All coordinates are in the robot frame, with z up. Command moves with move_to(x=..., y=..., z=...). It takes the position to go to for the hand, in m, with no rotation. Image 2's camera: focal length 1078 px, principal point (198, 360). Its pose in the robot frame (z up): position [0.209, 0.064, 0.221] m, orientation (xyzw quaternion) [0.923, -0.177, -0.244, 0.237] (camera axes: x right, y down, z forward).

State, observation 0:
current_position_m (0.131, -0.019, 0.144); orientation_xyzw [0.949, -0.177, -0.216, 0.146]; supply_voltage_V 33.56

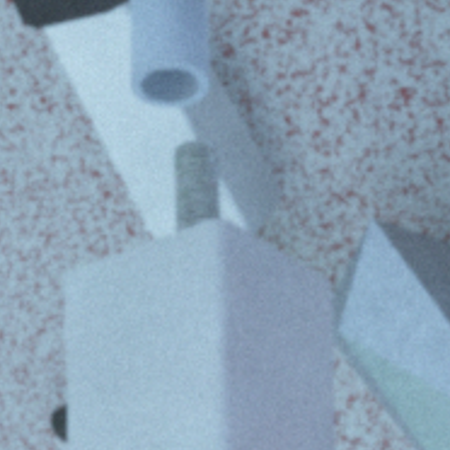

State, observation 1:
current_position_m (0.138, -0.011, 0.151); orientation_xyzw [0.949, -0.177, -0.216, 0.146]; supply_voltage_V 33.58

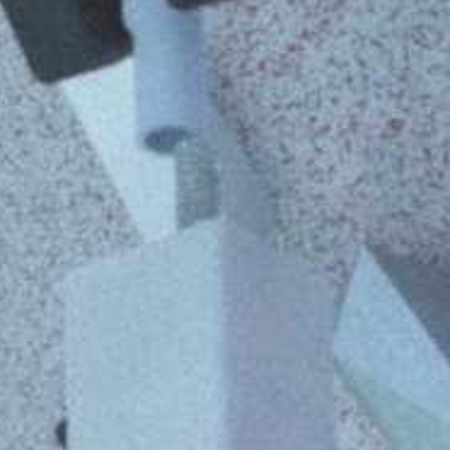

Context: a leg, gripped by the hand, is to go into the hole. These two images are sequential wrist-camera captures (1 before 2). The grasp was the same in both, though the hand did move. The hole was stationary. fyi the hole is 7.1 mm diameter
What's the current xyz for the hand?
(0.138, -0.011, 0.151)
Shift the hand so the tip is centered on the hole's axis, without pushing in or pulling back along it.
move_to(x=0.135, y=-0.010, z=0.152)
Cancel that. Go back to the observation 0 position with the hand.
move_to(x=0.131, y=-0.019, z=0.144)
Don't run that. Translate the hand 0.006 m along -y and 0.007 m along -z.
move_to(x=0.138, y=-0.017, z=0.144)
